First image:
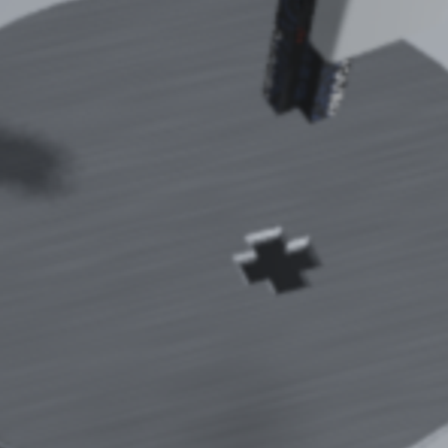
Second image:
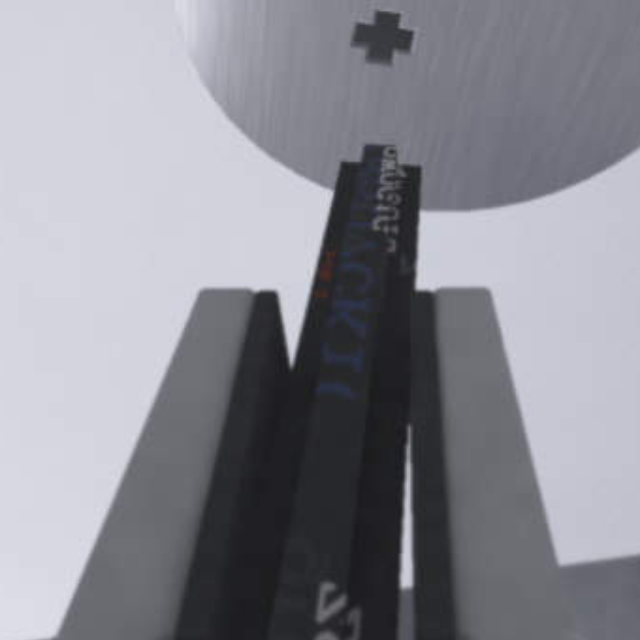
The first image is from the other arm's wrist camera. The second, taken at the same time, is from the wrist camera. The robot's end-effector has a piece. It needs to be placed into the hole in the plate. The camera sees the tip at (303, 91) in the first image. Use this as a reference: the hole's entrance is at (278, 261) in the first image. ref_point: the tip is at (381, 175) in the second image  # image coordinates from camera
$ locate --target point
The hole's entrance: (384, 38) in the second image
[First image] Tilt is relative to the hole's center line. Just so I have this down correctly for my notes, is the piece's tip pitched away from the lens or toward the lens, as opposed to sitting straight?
Away
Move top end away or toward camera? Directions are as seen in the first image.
away
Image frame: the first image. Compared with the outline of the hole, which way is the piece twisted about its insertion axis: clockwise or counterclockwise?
It's twisted counterclockwise.
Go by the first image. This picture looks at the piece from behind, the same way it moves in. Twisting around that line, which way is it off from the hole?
Counterclockwise.
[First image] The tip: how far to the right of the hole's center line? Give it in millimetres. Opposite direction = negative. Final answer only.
0.0
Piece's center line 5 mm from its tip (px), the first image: (307, 69)
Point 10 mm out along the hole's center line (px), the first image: (283, 222)
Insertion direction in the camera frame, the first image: [0.00, 0.53, 0.85]
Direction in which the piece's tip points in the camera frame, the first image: [-0.03, 0.46, 0.89]
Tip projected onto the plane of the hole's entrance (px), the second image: (384, 38)
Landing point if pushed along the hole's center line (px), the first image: (277, 260)
